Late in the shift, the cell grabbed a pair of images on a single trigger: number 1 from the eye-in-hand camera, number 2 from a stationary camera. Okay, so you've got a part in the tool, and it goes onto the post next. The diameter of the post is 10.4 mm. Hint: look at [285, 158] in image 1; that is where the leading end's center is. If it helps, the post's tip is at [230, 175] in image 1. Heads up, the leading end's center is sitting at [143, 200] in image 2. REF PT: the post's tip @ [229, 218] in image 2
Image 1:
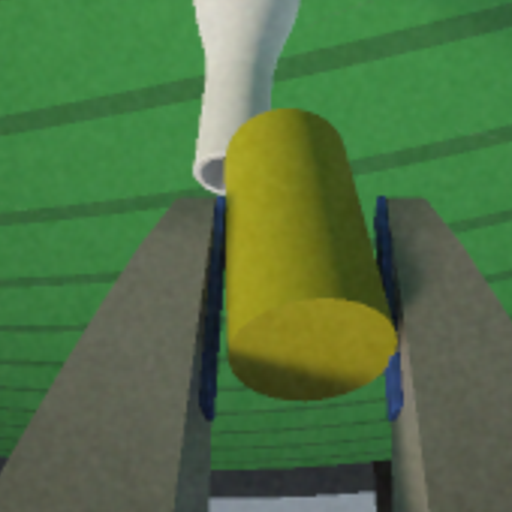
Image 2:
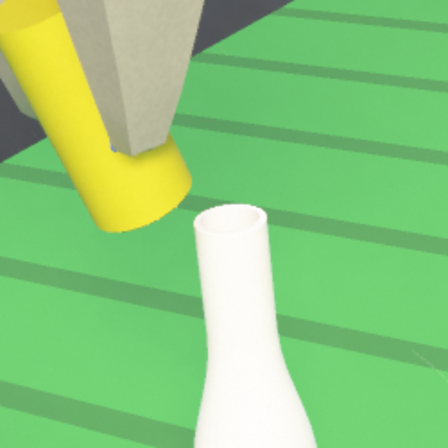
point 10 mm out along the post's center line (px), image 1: [225, 236]
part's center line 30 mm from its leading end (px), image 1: [311, 341]
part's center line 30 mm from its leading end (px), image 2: [45, 11]
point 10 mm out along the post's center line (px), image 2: [222, 151]
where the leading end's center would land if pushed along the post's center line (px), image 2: [146, 224]
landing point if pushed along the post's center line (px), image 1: [285, 136]
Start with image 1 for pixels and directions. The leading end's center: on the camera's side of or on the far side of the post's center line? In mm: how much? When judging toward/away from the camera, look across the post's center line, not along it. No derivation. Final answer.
camera's side, 9 mm
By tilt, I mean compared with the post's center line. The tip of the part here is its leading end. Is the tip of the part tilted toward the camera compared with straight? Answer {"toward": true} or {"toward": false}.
{"toward": false}
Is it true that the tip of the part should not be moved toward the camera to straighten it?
No
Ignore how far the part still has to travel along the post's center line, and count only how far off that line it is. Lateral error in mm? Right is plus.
7 mm
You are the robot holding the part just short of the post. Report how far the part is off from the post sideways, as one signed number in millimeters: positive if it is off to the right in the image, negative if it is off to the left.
+7 mm
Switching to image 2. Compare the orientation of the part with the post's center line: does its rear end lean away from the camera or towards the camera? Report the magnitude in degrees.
towards, 6°
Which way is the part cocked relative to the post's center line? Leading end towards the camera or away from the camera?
away
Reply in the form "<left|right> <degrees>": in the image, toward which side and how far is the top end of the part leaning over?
left 18
